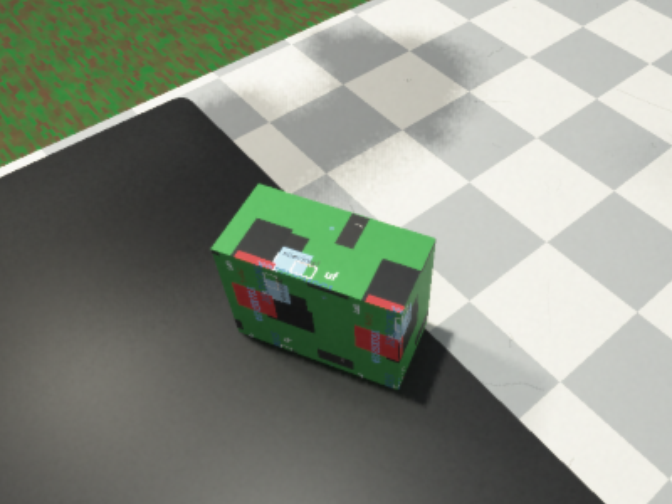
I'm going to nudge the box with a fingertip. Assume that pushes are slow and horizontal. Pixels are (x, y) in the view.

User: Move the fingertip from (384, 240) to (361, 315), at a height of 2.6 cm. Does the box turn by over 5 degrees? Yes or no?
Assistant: Yes
